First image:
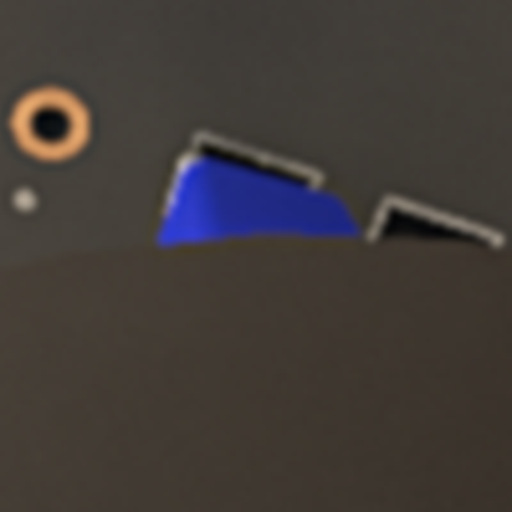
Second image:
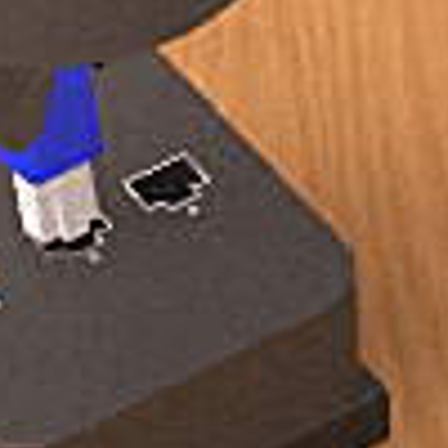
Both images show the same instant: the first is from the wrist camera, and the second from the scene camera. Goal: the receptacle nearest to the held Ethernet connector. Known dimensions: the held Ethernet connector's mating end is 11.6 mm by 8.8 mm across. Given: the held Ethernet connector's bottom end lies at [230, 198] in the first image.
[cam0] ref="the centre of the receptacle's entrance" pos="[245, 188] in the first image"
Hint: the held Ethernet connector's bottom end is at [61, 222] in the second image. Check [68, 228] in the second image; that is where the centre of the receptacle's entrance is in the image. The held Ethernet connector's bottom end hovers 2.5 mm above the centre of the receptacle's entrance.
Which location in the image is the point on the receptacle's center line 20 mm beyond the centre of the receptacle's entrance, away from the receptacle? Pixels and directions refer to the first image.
[255, 288]

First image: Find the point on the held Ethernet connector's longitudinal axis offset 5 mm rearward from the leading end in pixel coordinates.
[235, 214]

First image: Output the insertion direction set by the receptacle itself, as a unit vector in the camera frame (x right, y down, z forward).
[-0.02, -0.48, 0.88]

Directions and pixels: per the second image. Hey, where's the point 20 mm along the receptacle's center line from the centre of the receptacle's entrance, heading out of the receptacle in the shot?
[60, 145]

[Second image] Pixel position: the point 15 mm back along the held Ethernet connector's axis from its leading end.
[48, 153]

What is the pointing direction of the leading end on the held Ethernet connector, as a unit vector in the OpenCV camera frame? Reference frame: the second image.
[0.18, 0.90, 0.40]

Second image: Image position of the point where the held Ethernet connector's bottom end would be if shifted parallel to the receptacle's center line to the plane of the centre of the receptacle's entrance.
[62, 232]

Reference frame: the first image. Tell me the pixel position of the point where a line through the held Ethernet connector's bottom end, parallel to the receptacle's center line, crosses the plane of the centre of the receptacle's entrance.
[230, 187]

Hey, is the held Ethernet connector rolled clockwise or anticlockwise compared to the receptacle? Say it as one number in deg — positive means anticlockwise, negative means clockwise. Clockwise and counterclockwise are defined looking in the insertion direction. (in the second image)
3

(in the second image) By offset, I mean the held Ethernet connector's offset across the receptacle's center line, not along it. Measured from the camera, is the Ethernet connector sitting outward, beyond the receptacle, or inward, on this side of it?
Inward

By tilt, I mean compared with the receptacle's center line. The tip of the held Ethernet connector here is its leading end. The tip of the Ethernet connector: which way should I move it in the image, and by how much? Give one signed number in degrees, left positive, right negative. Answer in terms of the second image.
4°

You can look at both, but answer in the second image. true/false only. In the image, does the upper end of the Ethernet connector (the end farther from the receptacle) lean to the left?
true

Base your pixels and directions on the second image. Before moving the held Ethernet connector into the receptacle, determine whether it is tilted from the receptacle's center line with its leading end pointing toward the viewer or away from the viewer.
toward

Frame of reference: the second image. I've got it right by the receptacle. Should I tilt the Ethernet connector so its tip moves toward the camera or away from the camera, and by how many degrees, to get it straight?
Tip away from the camera, 8°
